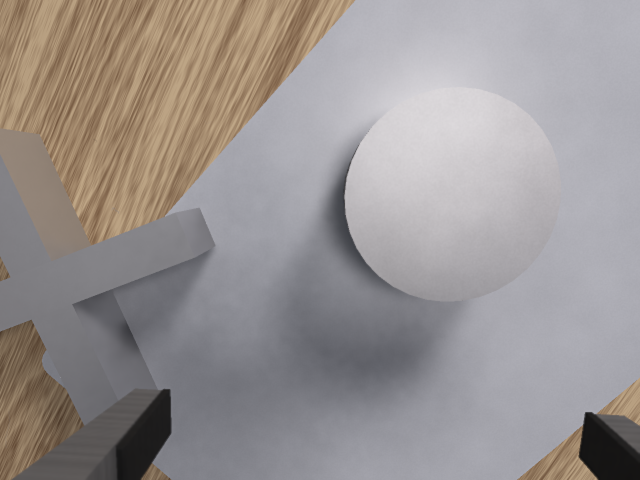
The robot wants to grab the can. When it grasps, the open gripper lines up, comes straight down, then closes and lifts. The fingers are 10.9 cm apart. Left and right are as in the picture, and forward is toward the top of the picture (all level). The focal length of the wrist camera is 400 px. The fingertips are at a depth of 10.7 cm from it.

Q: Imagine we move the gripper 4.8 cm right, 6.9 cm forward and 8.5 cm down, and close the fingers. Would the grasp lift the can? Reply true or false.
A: true

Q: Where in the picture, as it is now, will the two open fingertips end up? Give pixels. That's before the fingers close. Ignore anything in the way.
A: (343, 164) and (590, 172)

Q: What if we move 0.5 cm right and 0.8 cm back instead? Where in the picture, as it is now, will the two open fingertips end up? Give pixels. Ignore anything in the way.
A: (192, 437) and (598, 461)

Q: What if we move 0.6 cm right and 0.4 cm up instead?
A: (187, 420) and (615, 445)

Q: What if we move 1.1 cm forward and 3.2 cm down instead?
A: (206, 328) and (524, 344)
